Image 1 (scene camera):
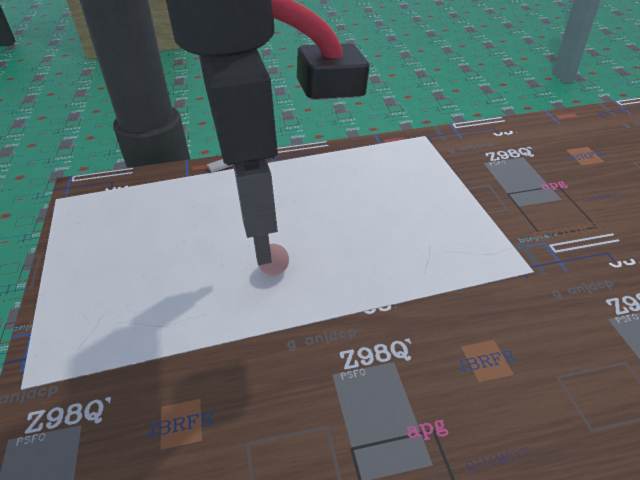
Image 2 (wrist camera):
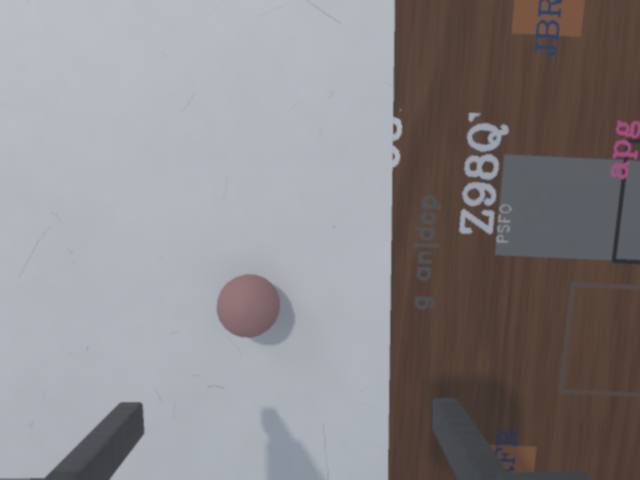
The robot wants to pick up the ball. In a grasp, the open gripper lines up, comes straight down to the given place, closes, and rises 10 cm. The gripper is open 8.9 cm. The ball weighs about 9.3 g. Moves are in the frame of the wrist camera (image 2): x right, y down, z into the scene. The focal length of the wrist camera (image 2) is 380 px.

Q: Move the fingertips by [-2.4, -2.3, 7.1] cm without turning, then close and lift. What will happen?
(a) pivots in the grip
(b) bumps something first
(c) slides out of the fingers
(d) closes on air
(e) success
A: e

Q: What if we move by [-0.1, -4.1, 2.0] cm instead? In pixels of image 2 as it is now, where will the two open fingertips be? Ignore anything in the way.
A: [167, 278] and [411, 275]

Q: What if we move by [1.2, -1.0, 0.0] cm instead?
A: [183, 382] and [469, 379]
